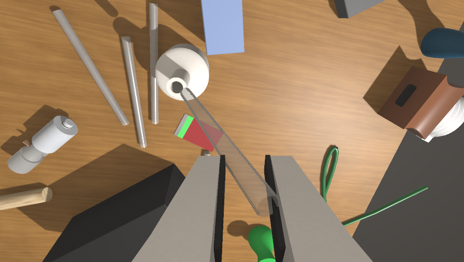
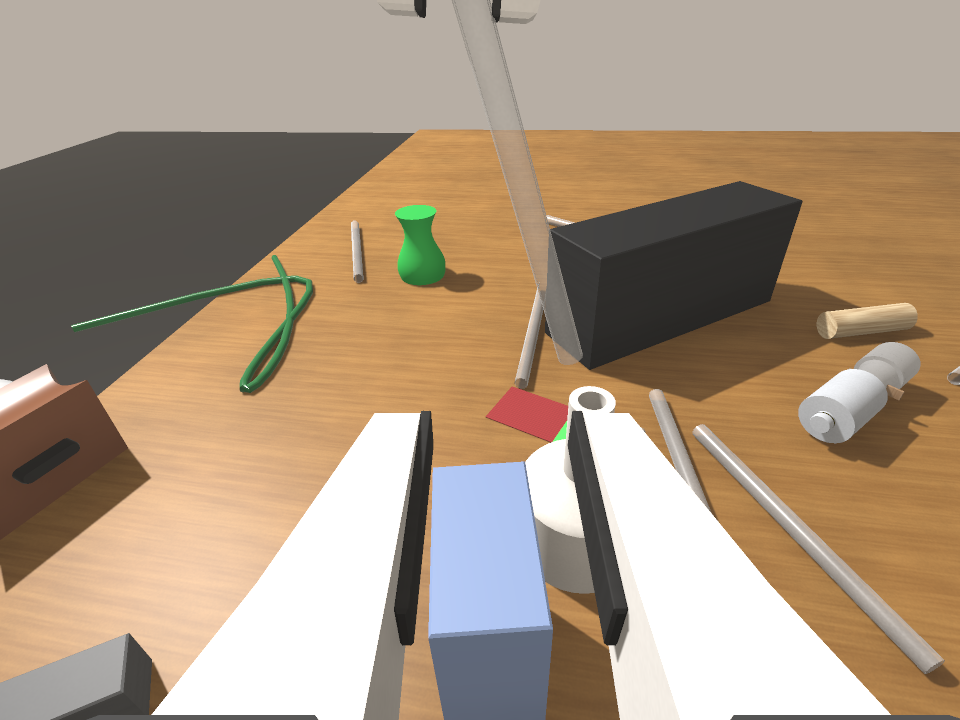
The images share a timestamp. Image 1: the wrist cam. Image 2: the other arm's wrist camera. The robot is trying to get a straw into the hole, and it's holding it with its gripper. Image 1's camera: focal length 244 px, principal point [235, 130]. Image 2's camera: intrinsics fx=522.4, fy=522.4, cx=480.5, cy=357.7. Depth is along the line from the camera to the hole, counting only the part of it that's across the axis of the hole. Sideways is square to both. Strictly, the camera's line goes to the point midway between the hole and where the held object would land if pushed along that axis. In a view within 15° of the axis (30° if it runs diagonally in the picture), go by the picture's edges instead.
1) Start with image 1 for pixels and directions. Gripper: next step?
Tilt the straw's rear end 14° to the left and 7° away from the viewer, pivoting on its leading end. Move the straw 0.0067 m to the left and 0.0042 m away from the viewer. Then guide it straight in.
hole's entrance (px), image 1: [176, 87]
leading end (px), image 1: [185, 93]
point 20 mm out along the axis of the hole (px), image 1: [172, 95]
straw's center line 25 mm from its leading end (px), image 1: [194, 104]
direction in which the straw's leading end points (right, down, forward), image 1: [-0.36, -0.39, 0.84]
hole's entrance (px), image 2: [592, 400]
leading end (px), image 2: [570, 357]
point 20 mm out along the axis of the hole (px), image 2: [598, 347]
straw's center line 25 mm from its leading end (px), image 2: [549, 283]
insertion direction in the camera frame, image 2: [0.04, 0.81, 0.58]
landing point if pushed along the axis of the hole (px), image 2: [566, 403]
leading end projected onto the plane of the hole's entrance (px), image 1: [187, 85]
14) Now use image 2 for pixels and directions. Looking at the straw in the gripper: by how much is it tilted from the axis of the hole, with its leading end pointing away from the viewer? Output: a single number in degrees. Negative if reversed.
4
